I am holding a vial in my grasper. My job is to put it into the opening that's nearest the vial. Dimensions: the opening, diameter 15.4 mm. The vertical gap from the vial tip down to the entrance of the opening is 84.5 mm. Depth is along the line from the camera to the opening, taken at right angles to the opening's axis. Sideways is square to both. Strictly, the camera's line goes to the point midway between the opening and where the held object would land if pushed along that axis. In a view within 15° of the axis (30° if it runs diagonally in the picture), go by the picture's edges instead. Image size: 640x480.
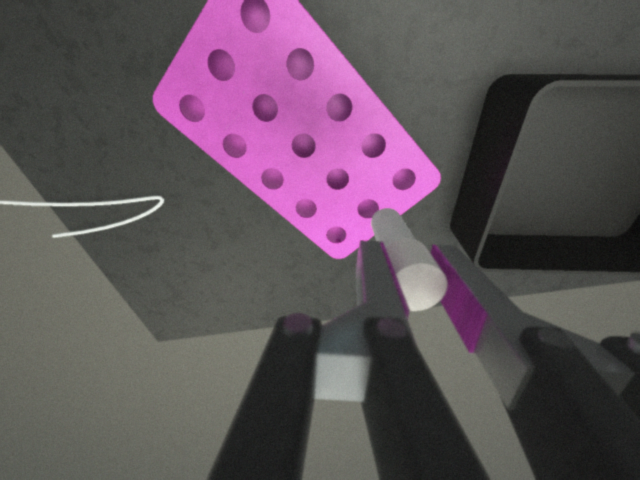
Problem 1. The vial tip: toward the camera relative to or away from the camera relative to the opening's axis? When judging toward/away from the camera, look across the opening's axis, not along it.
away
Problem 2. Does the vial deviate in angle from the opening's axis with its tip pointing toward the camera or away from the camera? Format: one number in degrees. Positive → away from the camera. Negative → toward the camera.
7
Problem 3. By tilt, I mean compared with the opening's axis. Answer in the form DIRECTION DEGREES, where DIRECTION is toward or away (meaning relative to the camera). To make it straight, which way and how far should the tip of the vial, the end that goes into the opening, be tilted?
toward 7
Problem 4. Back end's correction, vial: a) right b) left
b
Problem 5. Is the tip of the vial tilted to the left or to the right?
The tip is tilted to the left.
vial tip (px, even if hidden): (385, 221)
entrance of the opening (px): (373, 145)
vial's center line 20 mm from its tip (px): (396, 243)
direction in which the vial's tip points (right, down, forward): [0.03, -0.43, 0.90]
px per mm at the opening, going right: 1.7
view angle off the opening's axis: 17°
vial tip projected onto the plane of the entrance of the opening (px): (365, 157)
